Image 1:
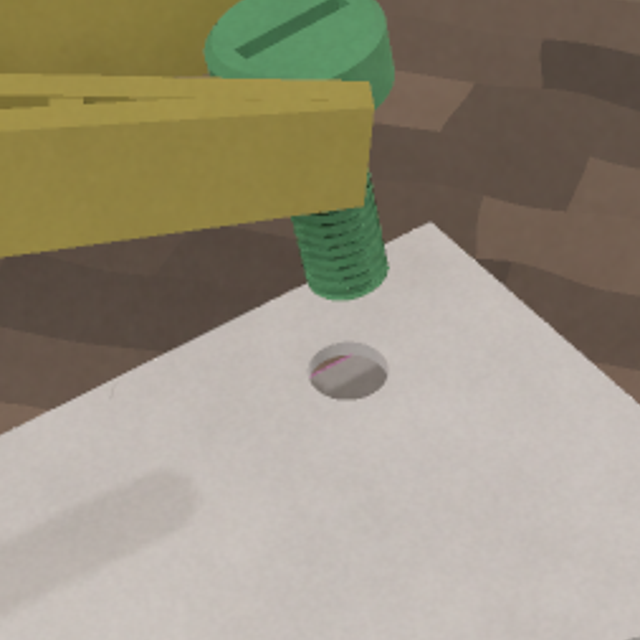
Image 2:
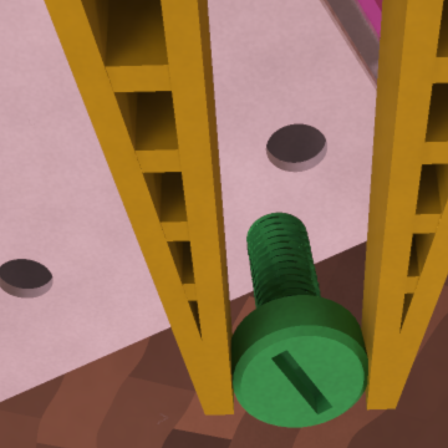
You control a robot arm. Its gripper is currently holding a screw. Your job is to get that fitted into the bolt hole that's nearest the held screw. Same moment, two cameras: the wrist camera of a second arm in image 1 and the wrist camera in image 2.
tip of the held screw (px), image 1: [347, 274]
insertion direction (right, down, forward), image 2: [-0.07, -0.79, 0.61]
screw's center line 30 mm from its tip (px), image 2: [299, 364]
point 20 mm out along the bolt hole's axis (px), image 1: [344, 252]
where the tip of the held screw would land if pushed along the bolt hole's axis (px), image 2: [269, 149]
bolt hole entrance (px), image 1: [348, 370]
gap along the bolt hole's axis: 21 mm
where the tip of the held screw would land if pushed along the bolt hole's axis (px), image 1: [351, 396]
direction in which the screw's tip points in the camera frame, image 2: [-0.12, -0.69, 0.71]
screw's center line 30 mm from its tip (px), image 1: [299, 57]
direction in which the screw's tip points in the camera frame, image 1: [0.16, 0.69, 0.70]
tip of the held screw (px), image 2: [276, 236]
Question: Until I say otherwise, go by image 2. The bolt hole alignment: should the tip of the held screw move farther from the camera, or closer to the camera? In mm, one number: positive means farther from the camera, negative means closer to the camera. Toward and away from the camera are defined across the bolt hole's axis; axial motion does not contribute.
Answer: 0
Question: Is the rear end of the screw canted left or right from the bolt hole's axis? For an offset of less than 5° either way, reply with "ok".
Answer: ok
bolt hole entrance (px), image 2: [296, 148]
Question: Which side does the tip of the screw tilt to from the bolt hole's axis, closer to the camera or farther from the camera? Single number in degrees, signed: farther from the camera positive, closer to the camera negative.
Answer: 8
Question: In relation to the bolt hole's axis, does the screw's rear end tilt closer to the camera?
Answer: yes
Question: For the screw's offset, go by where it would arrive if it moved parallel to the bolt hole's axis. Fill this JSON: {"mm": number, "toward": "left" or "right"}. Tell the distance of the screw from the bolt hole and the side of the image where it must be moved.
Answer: {"mm": 5, "toward": "right"}
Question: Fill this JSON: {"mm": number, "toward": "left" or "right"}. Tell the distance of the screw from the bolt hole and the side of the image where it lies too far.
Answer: {"mm": 5, "toward": "left"}
